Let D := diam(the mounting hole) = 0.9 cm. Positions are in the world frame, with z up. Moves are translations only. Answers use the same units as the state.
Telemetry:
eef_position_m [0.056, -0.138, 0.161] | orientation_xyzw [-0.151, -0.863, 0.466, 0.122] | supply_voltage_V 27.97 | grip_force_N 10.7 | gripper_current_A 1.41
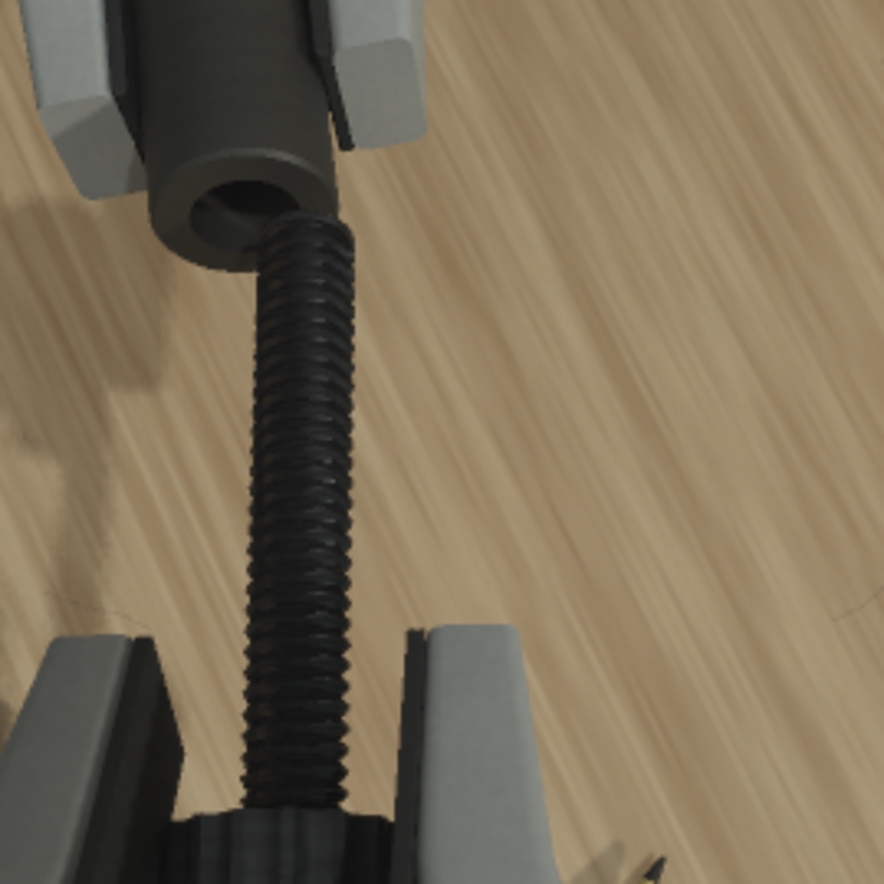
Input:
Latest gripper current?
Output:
1.41 A
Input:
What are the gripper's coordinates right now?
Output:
[0.056, -0.138, 0.161]
